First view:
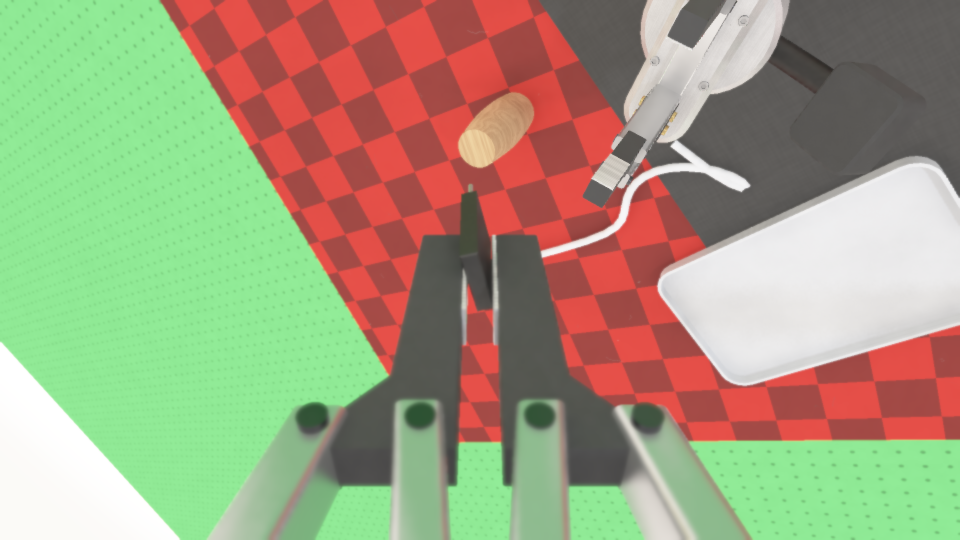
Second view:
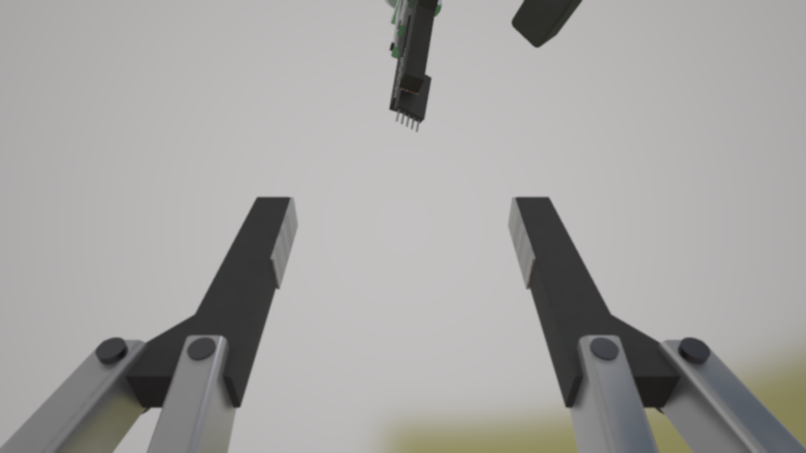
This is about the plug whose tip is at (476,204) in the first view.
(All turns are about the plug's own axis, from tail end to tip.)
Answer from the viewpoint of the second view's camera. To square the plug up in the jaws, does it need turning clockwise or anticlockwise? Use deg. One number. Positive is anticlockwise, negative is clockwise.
14
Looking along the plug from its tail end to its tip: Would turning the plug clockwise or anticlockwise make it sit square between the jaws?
clockwise
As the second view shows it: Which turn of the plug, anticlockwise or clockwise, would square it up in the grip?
anticlockwise
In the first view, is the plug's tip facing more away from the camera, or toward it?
away
